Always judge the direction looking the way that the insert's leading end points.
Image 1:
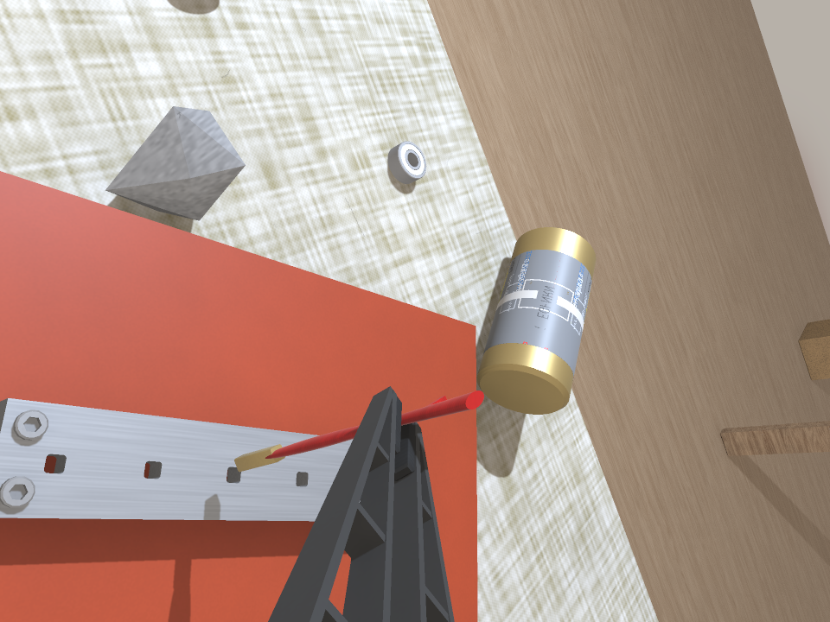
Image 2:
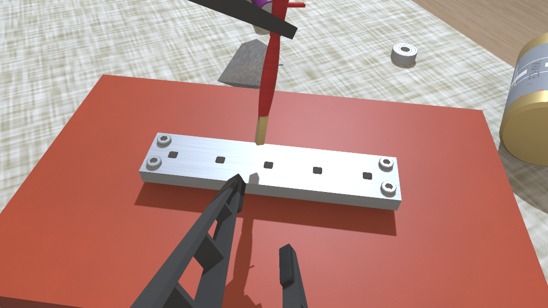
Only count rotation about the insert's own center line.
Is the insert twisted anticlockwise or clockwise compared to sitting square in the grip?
Clockwise

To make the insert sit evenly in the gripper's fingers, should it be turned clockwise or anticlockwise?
Anticlockwise

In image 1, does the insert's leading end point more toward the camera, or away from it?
Away
